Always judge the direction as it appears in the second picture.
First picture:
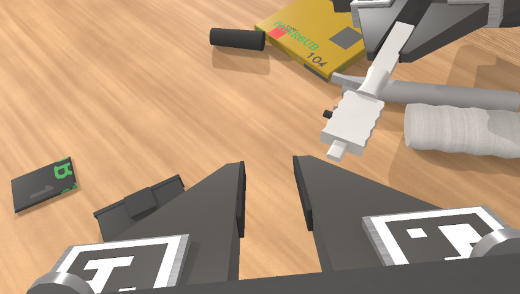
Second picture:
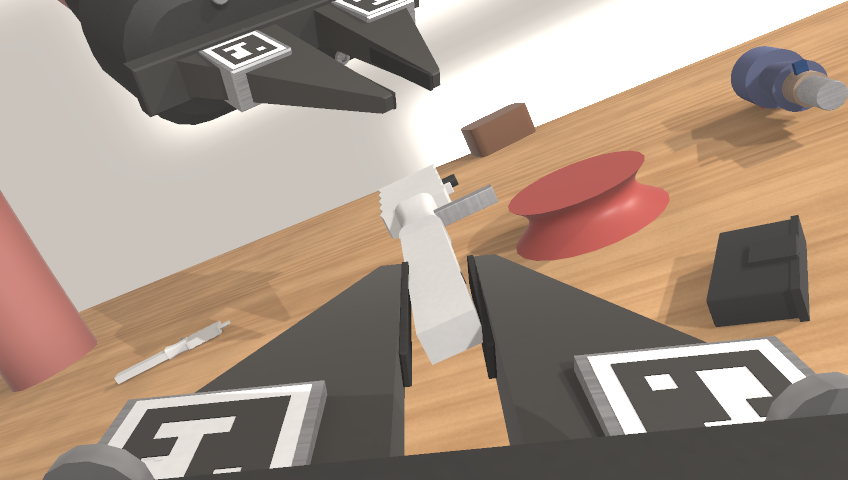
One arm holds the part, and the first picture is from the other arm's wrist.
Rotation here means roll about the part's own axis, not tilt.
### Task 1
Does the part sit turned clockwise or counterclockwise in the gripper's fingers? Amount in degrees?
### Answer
18° counterclockwise

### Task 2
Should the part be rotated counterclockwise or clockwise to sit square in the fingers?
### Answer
Clockwise

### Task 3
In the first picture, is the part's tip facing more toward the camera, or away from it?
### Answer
Toward
